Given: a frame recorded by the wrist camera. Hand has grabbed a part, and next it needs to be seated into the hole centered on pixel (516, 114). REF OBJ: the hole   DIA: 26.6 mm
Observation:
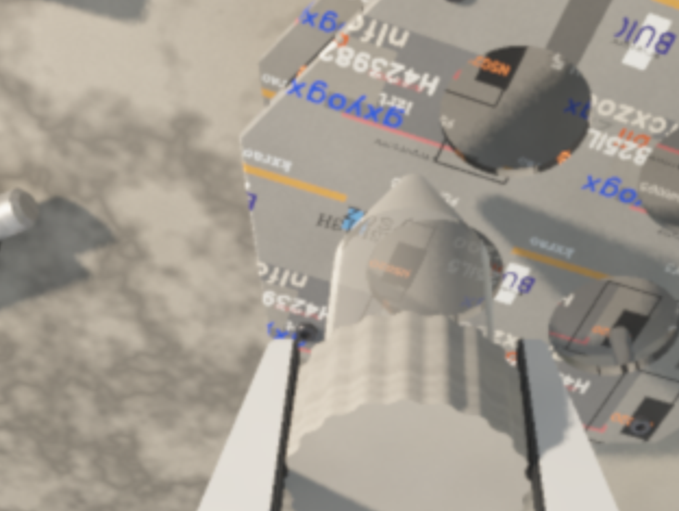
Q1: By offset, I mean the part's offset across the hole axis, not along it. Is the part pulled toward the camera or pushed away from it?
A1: pushed
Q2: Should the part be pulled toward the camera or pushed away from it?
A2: pulled
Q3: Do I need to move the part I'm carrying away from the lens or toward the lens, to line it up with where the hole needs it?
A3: I need to move it toward the lens.
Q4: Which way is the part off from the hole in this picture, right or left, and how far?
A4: Left, 18.4 mm
